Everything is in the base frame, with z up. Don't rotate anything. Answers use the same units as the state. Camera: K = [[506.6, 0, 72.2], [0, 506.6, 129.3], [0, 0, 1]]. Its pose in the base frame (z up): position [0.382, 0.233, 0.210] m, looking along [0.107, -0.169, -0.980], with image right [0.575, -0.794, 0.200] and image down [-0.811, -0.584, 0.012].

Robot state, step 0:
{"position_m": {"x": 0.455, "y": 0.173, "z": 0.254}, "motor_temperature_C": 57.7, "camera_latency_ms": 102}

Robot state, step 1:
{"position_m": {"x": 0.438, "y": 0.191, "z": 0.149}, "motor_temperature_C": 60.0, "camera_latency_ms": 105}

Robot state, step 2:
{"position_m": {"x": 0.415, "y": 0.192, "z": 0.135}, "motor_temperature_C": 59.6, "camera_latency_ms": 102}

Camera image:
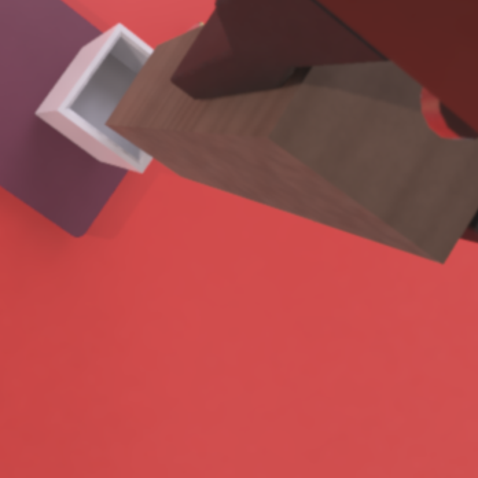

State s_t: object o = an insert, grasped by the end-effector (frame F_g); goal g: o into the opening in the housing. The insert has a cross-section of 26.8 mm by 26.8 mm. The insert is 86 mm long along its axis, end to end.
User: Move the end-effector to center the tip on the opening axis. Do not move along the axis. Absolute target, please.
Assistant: {"x": 0.414, "y": 0.200, "z": 0.135}
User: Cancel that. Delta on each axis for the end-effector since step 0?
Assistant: {"x": -0.040, "y": 0.019, "z": -0.119}
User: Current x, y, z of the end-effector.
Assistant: {"x": 0.415, "y": 0.192, "z": 0.135}
